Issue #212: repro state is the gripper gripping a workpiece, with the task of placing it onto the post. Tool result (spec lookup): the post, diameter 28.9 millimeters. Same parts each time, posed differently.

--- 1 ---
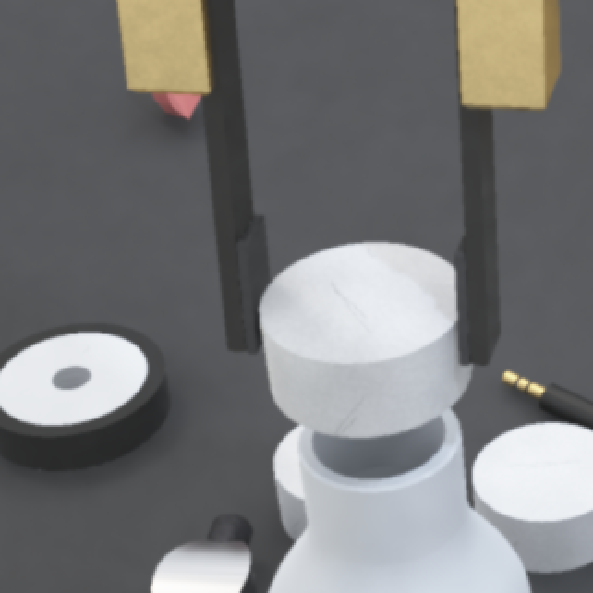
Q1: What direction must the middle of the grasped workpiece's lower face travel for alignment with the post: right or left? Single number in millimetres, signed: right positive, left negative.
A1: 0.0
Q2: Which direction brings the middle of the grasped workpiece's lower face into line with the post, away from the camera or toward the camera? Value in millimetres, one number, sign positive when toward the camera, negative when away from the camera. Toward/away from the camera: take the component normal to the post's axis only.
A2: 0.0
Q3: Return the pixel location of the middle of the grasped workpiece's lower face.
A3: (371, 374)
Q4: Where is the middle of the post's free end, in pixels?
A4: (379, 435)
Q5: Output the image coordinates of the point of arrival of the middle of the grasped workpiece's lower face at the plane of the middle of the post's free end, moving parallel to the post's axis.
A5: (379, 435)

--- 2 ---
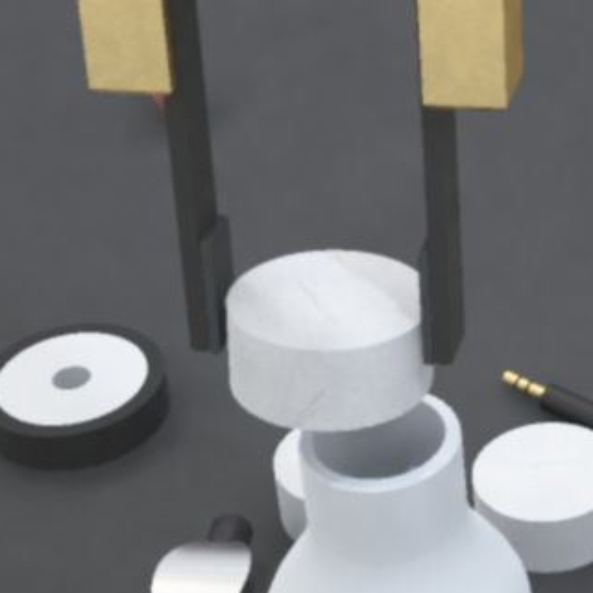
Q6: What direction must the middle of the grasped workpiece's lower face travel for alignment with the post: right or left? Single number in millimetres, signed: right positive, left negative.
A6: 6.8
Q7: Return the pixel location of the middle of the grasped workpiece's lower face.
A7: (332, 378)
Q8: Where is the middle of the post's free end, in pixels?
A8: (379, 435)
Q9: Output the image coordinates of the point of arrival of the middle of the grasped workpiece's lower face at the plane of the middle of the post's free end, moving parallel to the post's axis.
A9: (340, 437)

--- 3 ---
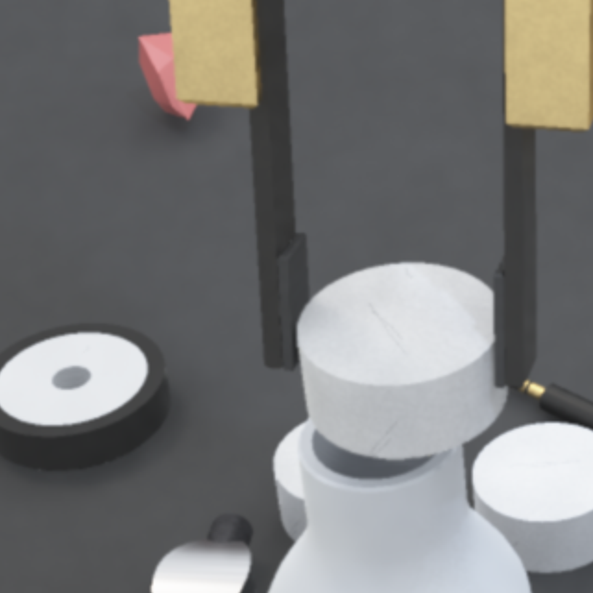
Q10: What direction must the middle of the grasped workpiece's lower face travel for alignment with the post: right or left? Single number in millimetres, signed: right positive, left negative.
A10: -5.8
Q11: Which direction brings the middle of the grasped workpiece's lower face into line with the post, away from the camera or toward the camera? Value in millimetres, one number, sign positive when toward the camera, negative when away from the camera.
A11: -2.6
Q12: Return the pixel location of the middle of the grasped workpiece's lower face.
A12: (407, 395)
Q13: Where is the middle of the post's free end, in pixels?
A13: (379, 435)
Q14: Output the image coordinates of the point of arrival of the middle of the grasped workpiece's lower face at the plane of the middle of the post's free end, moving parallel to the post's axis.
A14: (412, 440)

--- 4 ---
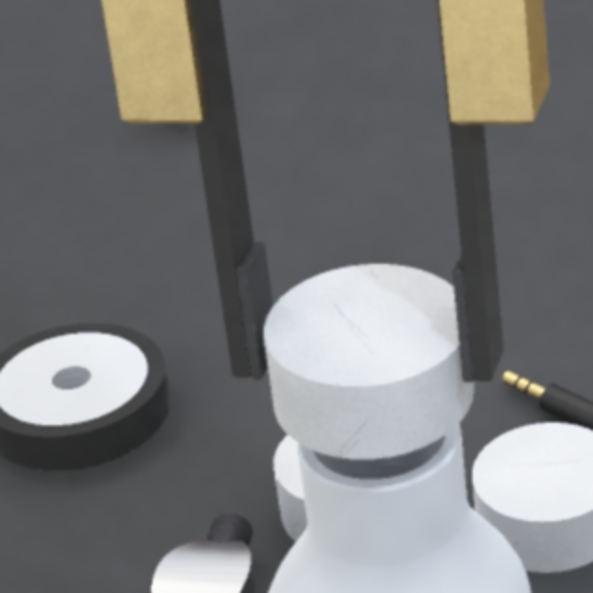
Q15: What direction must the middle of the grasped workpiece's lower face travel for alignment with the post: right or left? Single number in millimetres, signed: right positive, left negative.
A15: 0.0
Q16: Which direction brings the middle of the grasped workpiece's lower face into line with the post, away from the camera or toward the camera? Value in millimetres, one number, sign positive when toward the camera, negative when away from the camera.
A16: -0.1
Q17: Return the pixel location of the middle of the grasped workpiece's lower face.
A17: (374, 395)
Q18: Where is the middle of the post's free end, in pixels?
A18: (379, 435)
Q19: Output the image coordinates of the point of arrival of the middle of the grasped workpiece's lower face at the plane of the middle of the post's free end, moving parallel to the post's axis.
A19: (379, 436)
